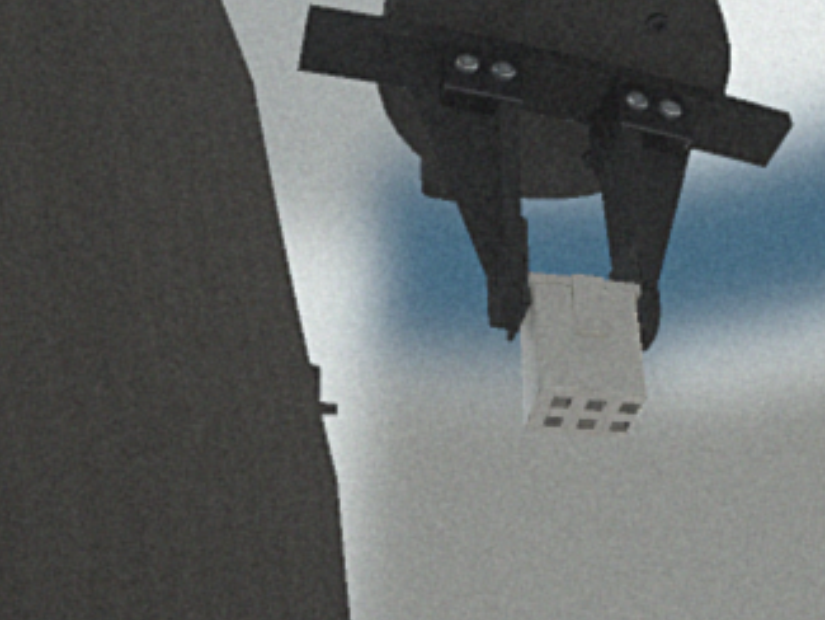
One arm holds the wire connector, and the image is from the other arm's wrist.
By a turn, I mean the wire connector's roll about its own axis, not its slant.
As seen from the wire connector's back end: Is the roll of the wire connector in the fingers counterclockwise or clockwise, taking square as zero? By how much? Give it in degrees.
Clockwise, 5 degrees
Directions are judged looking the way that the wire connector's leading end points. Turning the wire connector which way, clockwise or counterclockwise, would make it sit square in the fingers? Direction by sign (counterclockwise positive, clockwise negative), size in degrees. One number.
5
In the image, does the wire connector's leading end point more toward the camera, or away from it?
Toward
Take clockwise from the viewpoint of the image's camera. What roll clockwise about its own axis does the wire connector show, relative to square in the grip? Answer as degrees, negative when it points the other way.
-5
